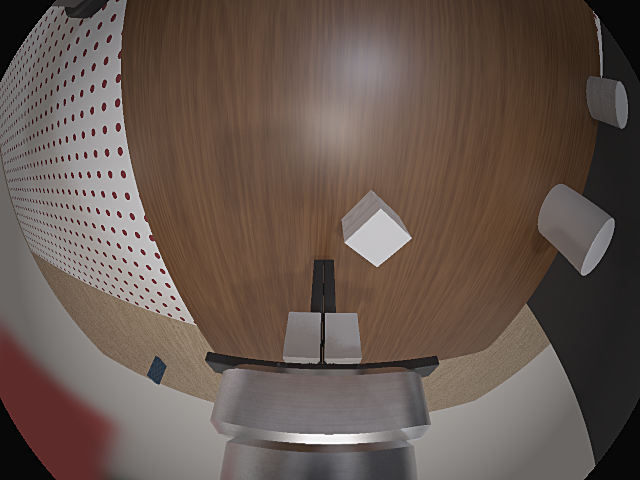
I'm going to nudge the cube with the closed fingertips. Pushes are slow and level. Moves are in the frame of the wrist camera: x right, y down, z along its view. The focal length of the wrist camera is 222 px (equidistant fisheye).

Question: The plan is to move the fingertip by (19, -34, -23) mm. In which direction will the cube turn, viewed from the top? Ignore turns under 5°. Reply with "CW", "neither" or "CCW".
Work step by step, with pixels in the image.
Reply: The push goes from (323, 267) to (355, 219).
In the image, it goes mostly up.
The center of mass is at (374, 227). Projected to the push's height, it's at (373, 223).
The push's line passes left of the center of mass.
Pushing up, left of the center of mass, turns it clockwise.
Answer: CW

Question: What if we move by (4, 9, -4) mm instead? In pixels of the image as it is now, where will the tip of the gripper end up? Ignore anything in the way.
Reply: (330, 281)

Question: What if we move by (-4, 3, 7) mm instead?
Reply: (318, 270)
